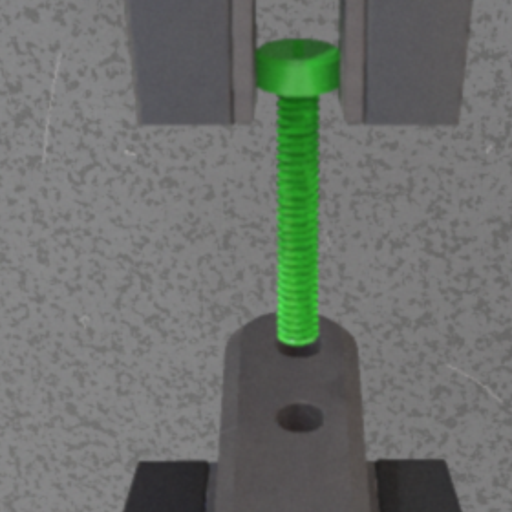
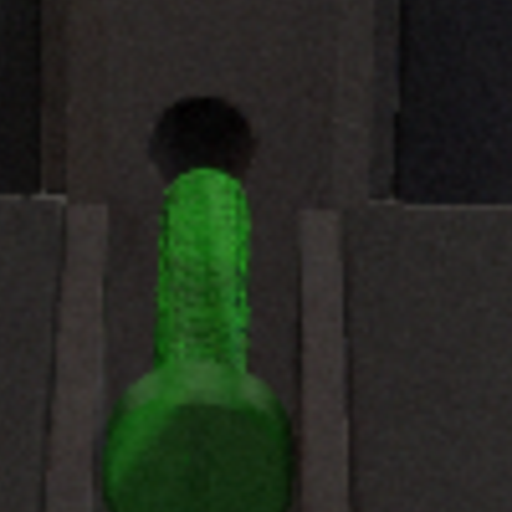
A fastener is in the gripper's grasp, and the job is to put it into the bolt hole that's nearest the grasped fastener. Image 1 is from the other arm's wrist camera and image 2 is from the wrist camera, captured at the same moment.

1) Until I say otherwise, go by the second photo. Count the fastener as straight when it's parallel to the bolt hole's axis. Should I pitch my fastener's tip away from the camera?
Yes.
